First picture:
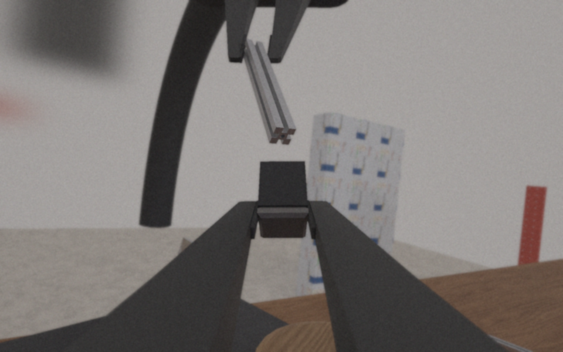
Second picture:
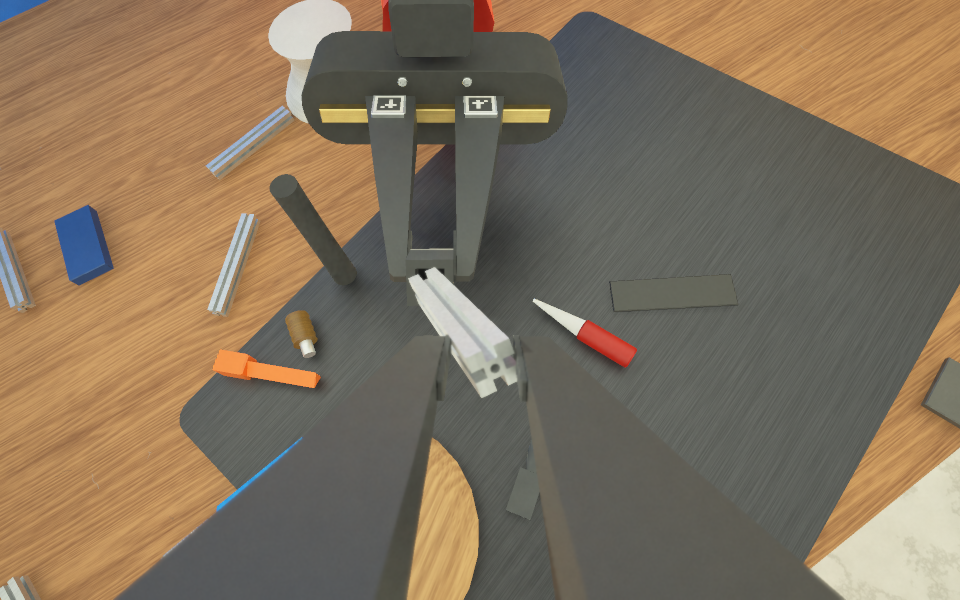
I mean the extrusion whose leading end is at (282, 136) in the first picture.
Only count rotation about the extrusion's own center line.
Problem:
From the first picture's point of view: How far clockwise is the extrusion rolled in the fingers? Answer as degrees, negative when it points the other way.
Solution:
20
